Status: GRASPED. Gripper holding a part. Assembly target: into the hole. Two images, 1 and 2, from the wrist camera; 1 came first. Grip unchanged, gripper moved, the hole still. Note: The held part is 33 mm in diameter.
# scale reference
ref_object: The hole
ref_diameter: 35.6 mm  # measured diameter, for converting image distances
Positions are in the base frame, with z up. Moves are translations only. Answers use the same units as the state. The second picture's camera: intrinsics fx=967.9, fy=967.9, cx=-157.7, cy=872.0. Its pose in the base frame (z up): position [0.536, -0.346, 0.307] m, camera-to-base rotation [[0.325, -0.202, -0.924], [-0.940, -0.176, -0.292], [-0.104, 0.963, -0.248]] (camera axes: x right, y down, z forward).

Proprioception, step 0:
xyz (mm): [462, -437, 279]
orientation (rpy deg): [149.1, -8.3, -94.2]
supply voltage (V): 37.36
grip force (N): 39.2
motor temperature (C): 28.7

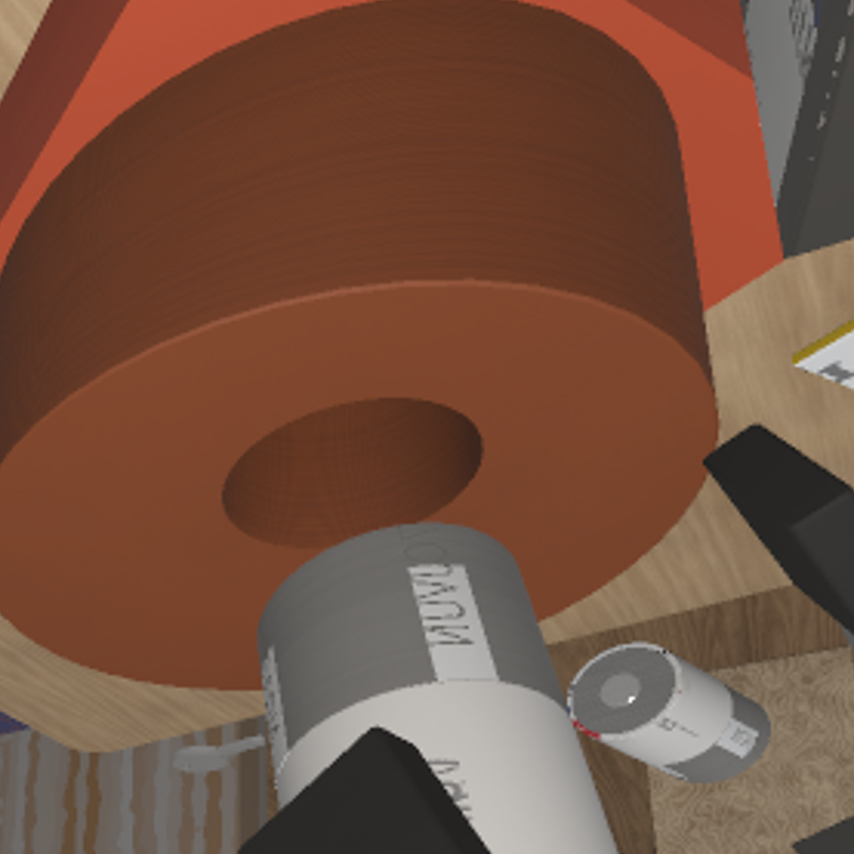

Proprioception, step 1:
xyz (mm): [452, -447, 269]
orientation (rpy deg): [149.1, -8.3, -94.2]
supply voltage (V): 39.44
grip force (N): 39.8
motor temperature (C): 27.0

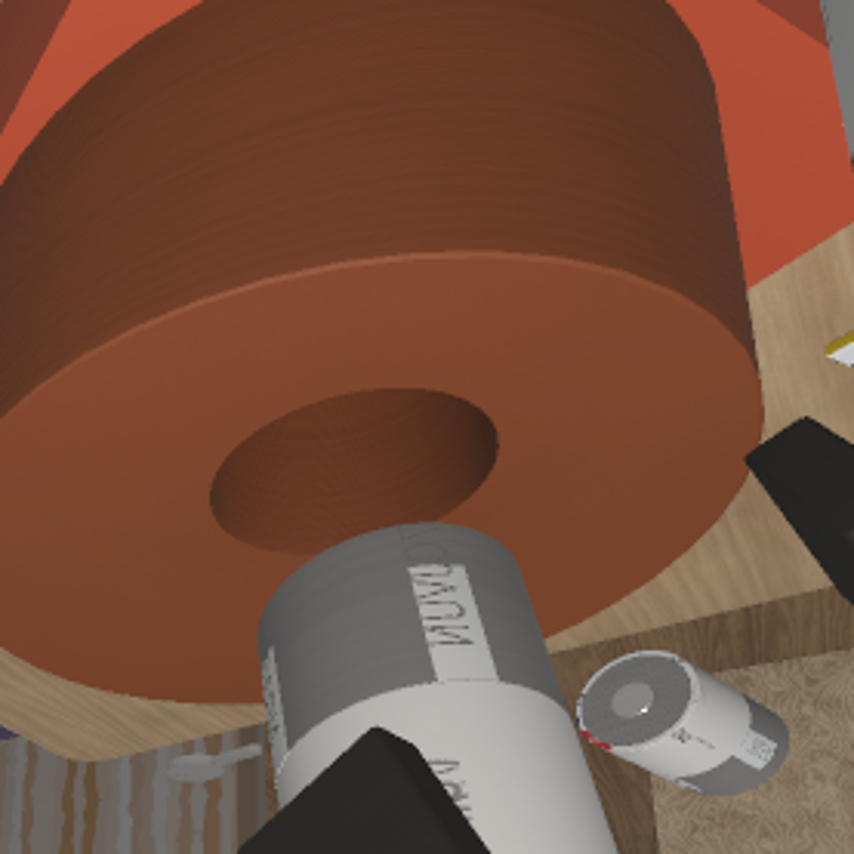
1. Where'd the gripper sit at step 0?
[462, -437, 279]
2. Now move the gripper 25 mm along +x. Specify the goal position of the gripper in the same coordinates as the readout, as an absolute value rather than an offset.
[477, -447, 269]
